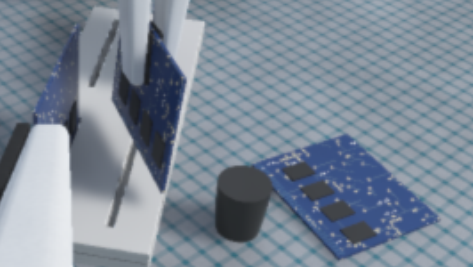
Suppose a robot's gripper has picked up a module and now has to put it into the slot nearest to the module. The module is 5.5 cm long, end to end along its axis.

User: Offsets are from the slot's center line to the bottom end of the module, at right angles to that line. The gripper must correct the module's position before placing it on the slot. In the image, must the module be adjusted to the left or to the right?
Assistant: To the left
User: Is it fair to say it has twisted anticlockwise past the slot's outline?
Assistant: Yes
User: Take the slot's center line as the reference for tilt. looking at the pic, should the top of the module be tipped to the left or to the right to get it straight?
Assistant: left
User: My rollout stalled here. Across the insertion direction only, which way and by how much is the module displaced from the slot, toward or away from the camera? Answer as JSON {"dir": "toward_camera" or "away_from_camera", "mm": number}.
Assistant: {"dir": "away_from_camera", "mm": 9.2}
